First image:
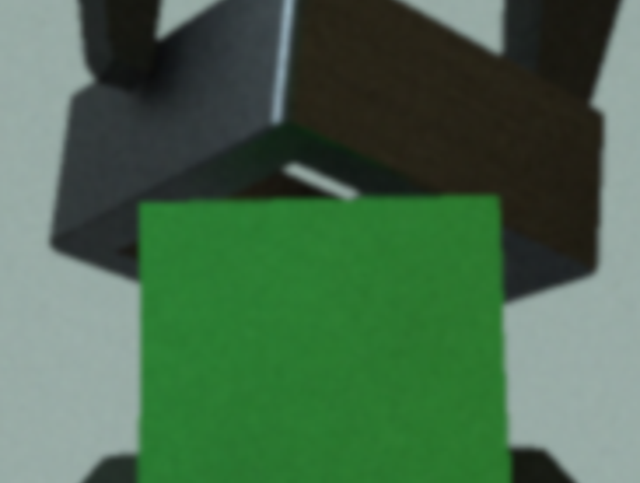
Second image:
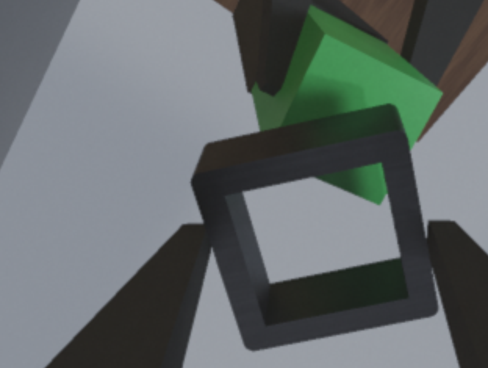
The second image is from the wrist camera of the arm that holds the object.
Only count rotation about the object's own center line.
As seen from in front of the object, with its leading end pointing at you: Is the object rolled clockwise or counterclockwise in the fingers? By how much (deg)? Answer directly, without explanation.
12 deg clockwise
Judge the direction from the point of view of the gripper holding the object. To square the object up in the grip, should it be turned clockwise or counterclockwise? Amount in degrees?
12 deg clockwise
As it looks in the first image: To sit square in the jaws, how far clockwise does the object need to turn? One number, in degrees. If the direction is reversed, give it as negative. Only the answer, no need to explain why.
-12
